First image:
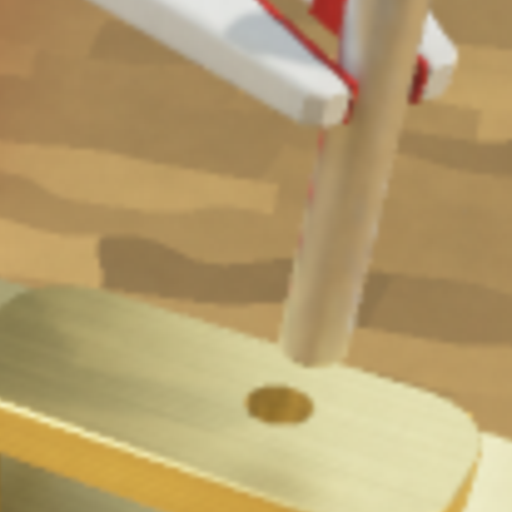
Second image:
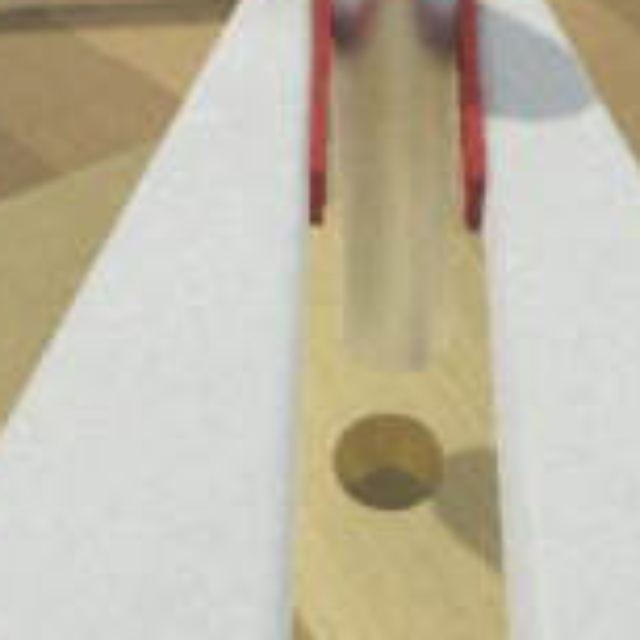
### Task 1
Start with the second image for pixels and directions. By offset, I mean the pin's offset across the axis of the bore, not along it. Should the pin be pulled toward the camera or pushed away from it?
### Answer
pulled
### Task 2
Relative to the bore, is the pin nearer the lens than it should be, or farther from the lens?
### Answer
Farther
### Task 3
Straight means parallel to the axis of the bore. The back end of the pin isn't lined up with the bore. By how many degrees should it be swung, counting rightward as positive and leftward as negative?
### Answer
+2°
